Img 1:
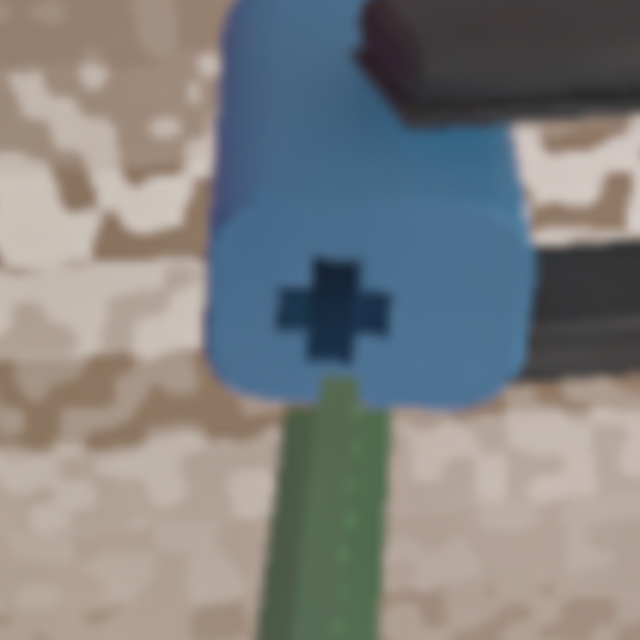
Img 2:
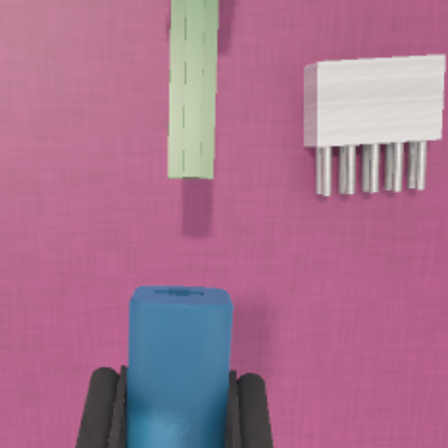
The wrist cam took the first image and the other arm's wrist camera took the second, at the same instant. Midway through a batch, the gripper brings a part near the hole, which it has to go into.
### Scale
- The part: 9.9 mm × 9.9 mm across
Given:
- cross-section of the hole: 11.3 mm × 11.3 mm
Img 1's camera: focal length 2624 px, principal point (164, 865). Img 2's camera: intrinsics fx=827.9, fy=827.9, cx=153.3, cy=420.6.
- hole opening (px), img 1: (333, 311)
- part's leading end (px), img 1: (338, 424)
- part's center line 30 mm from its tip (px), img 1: (320, 611)
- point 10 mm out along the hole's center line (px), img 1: (334, 359)
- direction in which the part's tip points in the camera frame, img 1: [0.10, -0.63, 0.77]
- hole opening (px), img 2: (178, 292)
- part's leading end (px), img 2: (190, 178)
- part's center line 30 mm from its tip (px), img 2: (193, 31)
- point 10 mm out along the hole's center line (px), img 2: (180, 247)
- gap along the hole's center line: 25.0 mm
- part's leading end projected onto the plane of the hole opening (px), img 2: (185, 292)
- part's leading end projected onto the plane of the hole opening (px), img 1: (335, 298)
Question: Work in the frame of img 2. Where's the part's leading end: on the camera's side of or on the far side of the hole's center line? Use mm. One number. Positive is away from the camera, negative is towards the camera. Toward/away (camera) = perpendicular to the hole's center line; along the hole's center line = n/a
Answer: -0.1
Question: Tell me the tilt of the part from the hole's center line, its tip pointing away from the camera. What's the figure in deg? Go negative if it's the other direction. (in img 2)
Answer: -3
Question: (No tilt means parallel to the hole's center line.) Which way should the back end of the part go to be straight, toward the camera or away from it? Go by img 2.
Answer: Toward the camera, by 3°.
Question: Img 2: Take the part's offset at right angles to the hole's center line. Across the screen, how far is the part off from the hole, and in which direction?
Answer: 1.4 mm to the right
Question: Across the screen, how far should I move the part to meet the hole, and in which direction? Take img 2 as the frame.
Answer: 1.4 mm to the left
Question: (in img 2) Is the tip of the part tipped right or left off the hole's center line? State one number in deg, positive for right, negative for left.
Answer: +1
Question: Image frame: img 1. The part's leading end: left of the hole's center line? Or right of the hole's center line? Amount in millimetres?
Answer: right, 0.3 mm
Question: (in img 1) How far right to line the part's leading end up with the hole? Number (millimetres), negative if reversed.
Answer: -0.3
